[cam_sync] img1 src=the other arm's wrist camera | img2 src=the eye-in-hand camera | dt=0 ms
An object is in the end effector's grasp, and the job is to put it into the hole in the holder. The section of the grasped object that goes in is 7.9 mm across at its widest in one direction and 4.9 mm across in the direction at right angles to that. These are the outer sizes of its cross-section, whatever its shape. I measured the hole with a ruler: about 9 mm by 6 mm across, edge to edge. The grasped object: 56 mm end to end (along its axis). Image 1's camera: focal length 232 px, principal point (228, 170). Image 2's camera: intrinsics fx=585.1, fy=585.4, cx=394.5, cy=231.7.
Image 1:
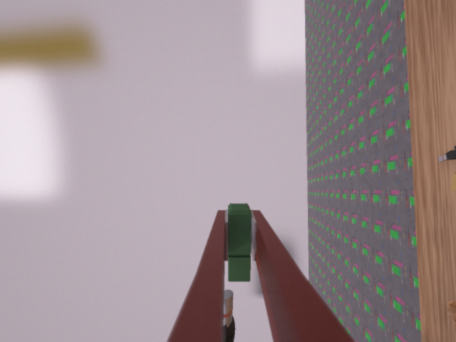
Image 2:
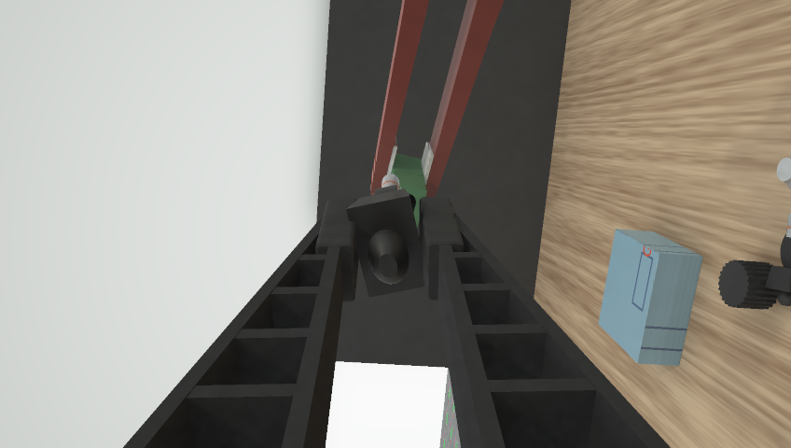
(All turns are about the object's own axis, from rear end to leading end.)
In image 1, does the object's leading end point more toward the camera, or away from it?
Toward
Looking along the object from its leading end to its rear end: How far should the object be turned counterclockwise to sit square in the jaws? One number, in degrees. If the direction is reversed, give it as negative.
12
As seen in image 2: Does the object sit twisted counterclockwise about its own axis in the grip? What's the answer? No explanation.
Yes
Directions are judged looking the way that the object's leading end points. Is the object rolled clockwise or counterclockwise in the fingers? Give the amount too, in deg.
12° counterclockwise
